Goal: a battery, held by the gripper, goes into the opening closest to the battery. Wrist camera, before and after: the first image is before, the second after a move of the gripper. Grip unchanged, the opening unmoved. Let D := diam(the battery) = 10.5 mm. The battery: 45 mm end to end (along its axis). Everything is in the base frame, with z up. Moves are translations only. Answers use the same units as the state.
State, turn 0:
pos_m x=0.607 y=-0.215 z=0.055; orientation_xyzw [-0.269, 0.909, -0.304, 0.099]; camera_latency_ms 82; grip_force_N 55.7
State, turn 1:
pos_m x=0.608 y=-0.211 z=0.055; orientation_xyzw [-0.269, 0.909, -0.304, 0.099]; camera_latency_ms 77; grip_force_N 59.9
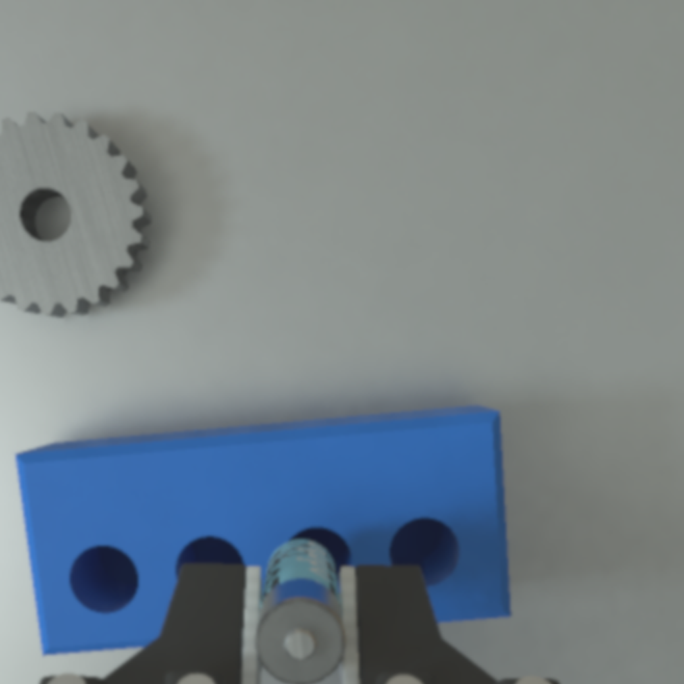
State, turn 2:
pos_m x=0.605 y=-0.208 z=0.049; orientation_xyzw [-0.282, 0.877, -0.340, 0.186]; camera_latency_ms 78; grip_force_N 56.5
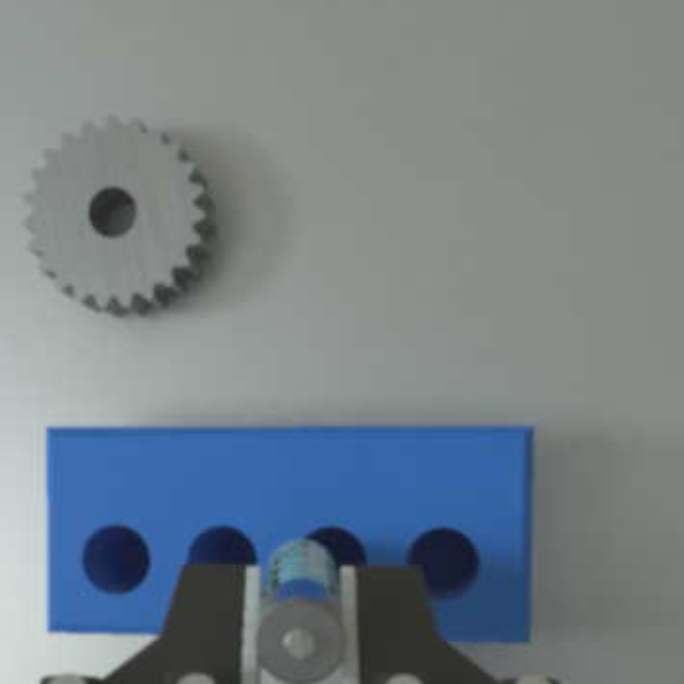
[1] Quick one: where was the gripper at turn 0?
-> x=0.607 y=-0.215 z=0.055
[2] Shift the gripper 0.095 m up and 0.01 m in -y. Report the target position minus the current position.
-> x=0.000 y=-0.010 z=0.095
